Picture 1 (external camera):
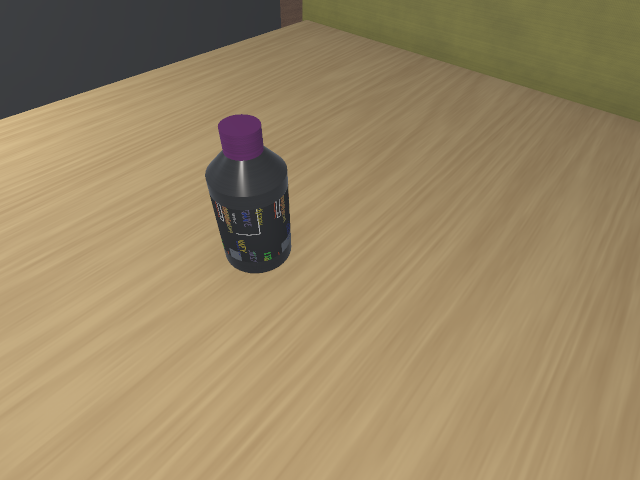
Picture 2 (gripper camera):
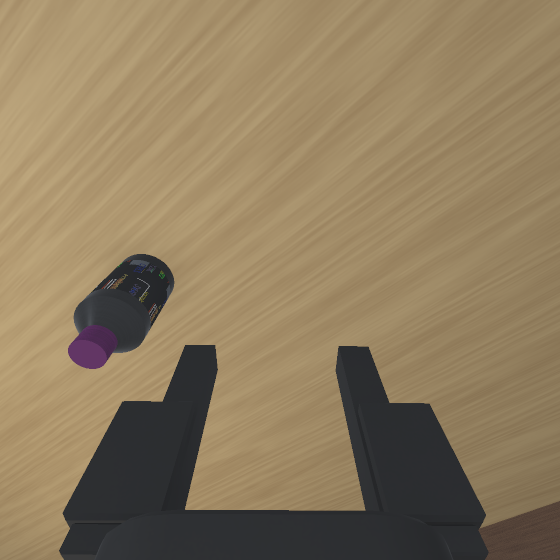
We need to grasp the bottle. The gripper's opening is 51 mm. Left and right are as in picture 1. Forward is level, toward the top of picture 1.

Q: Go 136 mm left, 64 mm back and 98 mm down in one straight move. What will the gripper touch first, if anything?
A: Nothing
